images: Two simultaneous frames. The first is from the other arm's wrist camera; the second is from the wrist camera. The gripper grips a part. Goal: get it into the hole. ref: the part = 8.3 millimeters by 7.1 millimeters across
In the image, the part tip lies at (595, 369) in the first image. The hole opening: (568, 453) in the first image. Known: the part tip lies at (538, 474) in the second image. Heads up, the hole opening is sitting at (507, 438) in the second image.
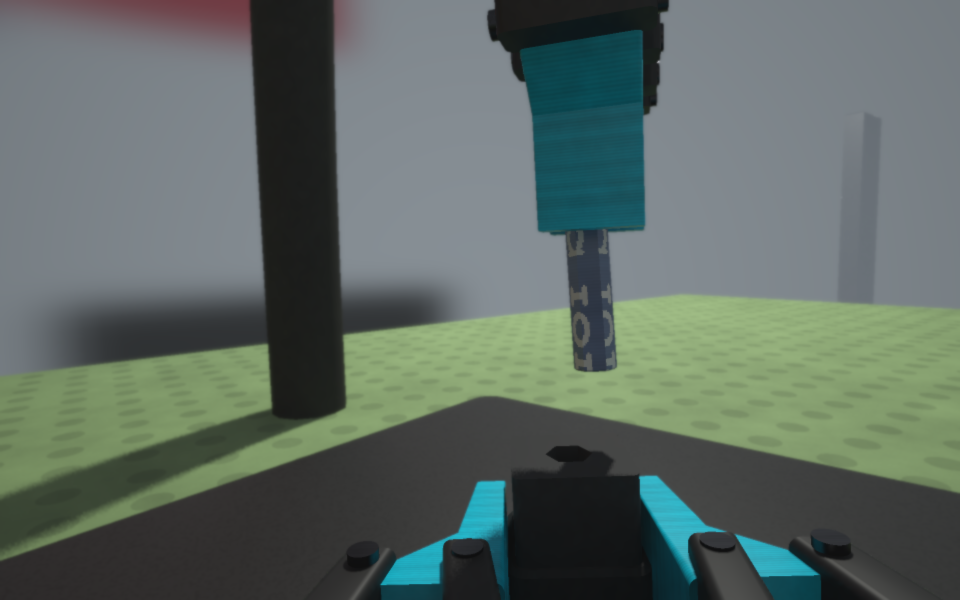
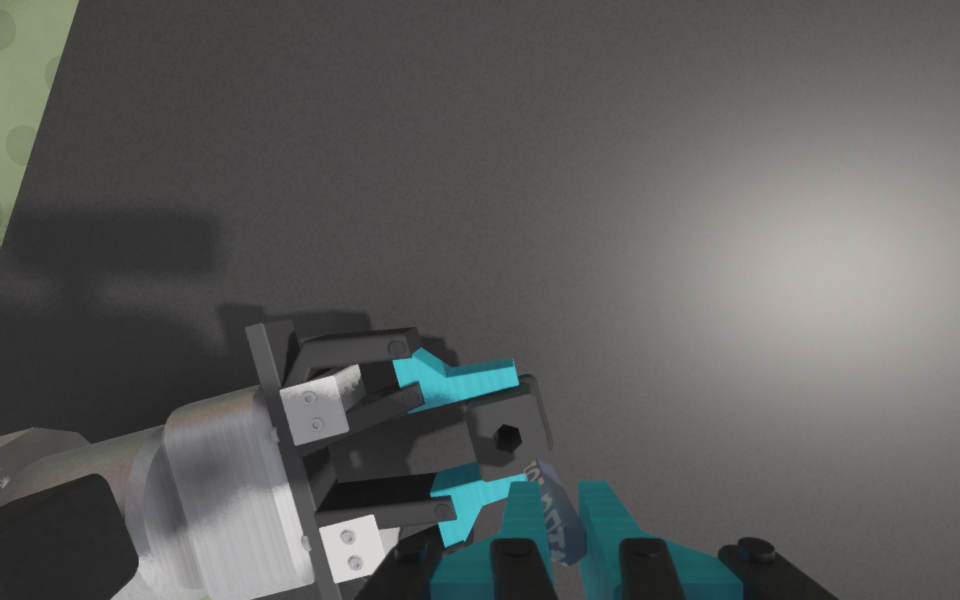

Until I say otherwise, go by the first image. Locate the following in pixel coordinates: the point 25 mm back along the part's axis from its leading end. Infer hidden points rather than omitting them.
(587, 242)
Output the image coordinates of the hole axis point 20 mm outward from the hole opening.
(564, 347)
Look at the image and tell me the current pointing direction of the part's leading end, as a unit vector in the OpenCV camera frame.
[0.06, 1.00, -0.02]
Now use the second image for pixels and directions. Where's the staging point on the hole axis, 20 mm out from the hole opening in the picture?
(505, 464)
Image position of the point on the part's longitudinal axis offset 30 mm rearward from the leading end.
(559, 526)
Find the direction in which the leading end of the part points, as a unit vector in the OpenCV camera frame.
[-0.03, 0.00, 1.00]
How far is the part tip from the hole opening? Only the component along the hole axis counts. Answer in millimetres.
13.9 mm
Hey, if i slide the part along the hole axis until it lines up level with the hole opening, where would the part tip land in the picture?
(537, 455)
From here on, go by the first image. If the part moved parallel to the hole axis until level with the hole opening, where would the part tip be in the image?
(598, 438)
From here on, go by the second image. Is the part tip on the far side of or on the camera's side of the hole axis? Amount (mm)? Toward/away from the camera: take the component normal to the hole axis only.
Far side, 4.5 mm
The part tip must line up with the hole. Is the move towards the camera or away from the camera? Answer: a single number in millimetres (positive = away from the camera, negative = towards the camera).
-4.5
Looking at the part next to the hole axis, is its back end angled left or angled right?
Right
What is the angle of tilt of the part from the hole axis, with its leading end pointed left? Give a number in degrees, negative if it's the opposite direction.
6.2
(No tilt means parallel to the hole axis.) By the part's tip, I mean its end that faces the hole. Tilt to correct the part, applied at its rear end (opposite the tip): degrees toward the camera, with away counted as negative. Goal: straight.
-2.3°
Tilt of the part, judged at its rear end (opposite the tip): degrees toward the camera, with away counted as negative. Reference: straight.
2.3°
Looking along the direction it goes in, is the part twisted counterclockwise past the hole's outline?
No.
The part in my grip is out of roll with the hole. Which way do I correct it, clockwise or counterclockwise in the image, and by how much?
Counterclockwise, by 9.2°.
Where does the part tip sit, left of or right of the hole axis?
Right
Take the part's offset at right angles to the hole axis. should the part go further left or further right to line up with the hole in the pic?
further left
